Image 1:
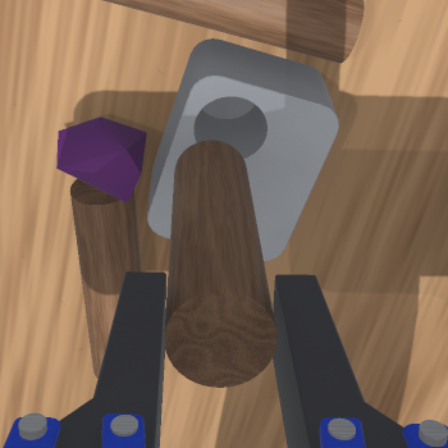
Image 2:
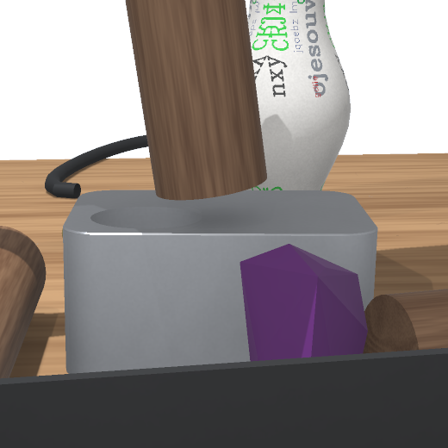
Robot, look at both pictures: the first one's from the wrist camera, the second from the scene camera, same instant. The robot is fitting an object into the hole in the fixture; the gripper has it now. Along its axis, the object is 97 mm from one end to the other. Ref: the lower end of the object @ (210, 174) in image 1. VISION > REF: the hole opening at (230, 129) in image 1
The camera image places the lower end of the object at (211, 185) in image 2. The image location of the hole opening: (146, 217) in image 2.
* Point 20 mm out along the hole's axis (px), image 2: (145, 131)
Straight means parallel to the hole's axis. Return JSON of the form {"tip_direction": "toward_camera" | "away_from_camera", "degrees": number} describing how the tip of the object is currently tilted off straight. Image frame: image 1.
{"tip_direction": "away_from_camera", "degrees": 9}
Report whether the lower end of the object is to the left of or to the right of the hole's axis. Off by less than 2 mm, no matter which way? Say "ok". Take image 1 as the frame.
Left
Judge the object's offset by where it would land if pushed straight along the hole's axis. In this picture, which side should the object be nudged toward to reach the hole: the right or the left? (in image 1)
It should be nudged toward the right.
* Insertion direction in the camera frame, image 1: [0.01, -0.44, 0.90]
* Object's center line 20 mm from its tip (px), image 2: (198, 98)
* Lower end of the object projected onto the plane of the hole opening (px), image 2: (210, 219)
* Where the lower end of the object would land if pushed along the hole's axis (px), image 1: (210, 162)
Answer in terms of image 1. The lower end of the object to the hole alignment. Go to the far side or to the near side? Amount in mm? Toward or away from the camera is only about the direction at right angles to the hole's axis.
13 mm to the near side
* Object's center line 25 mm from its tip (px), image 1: (212, 204)
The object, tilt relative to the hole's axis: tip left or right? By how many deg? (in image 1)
1° left
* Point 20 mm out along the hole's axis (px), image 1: (233, 158)
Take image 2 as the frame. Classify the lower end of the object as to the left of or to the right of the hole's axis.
Right
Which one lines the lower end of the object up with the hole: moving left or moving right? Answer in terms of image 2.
Left
